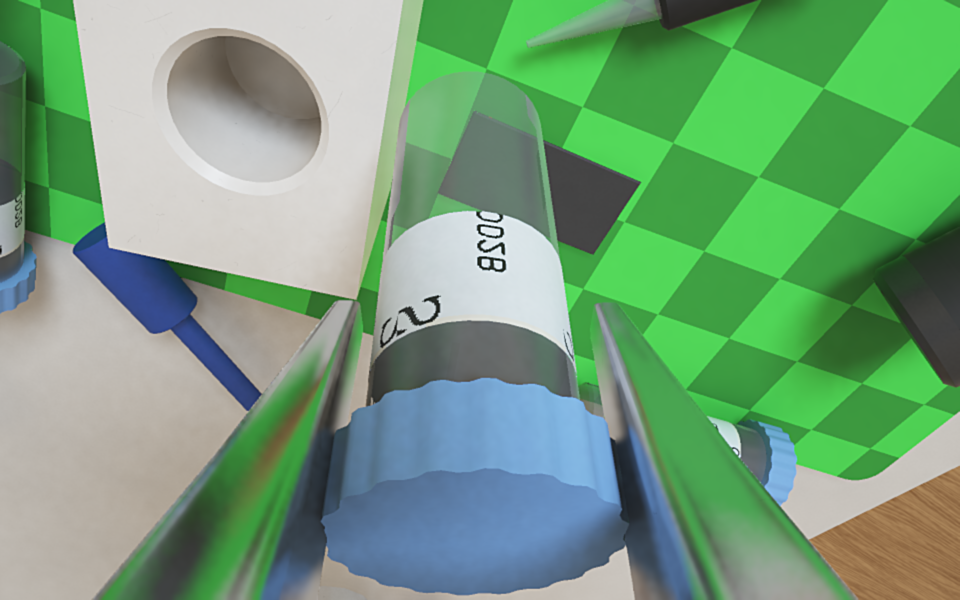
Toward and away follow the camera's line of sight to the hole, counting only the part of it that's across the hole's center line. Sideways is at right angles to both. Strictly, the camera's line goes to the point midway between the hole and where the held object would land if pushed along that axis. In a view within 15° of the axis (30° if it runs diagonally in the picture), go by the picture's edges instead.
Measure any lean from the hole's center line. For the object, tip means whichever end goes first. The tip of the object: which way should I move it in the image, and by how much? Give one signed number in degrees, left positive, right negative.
-7°
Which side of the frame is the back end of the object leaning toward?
Right
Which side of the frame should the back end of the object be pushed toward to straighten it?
Left
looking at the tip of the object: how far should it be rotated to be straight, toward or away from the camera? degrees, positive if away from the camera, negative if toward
+6°
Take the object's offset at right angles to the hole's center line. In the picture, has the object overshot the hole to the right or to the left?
It has overshot to the right.
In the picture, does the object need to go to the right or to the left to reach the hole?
It needs to go to the left.
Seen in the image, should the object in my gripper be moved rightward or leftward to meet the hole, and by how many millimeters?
Leftward, 36.3 mm
